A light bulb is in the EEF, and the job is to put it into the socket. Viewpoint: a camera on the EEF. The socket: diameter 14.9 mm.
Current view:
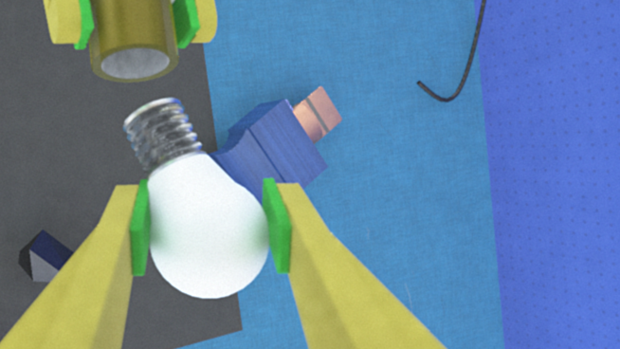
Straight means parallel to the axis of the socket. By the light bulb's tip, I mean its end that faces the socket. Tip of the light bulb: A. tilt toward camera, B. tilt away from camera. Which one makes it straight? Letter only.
A

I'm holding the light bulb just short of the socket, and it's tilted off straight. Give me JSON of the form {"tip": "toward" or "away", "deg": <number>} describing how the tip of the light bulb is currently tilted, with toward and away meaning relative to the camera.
{"tip": "away", "deg": 2}

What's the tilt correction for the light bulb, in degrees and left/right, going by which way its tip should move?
17° right

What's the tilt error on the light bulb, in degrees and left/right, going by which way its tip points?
17° left

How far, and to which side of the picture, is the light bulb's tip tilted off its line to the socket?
17° to the left

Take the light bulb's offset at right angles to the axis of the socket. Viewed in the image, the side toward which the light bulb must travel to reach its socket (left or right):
Left

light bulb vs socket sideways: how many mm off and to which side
2 mm, right
